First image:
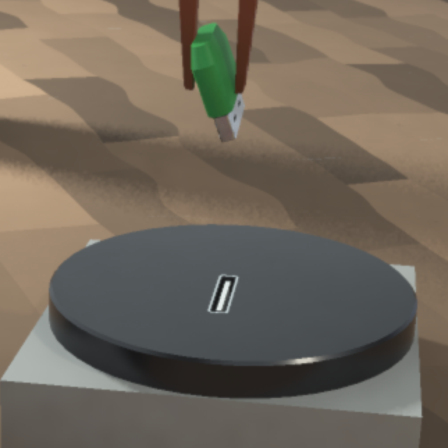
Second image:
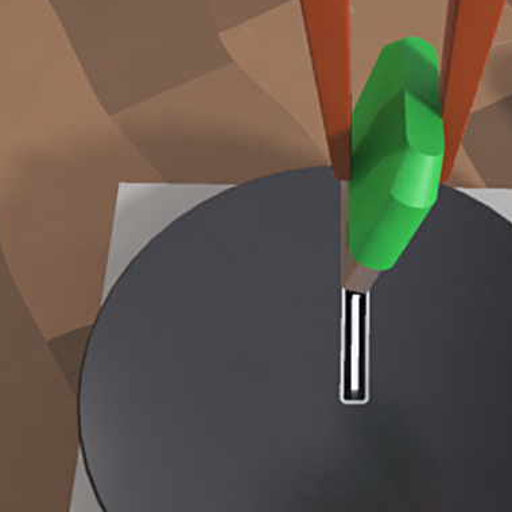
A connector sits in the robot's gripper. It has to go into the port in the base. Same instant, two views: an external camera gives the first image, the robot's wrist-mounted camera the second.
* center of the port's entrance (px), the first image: (223, 293)
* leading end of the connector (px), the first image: (233, 123)
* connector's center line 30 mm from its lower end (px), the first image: (206, 41)
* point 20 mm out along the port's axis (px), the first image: (226, 240)
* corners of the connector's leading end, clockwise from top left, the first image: (231, 109), (245, 105), (236, 139), (220, 143)
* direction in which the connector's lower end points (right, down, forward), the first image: [0.28, 0.88, 0.37]
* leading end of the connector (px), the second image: (353, 219)
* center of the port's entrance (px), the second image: (355, 339)
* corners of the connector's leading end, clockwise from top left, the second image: (340, 150), (365, 156), (367, 295), (340, 289)
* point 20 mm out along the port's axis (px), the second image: (354, 301)
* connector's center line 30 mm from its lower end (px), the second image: (416, 104)
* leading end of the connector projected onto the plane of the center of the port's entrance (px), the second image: (354, 357)
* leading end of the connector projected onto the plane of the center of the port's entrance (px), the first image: (225, 288)

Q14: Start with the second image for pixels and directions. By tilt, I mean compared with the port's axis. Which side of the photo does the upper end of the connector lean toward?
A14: The right.

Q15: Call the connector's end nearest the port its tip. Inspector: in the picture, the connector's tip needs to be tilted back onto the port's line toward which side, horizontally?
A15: Right

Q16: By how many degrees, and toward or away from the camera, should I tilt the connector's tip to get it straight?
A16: 5 degrees, away from the camera.

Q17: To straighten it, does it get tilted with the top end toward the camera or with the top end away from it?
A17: Top toward

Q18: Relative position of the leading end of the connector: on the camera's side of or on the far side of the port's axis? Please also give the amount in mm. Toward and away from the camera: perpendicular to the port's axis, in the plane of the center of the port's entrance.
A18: camera's side, 5.1 mm

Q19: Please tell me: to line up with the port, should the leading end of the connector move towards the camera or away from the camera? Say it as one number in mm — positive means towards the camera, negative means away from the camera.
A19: -5.1
